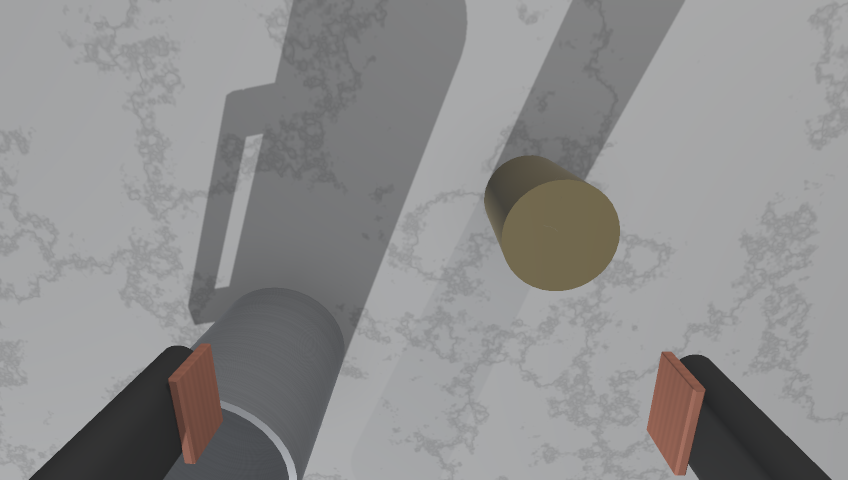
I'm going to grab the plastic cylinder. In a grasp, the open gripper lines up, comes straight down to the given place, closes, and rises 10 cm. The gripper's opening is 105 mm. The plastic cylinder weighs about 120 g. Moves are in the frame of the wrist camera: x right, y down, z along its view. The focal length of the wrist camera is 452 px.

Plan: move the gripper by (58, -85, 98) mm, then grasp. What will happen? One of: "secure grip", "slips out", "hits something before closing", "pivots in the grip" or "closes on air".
closes on air

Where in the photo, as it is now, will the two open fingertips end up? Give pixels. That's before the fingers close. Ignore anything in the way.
(440, 130) and (671, 131)

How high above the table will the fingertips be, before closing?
40 mm
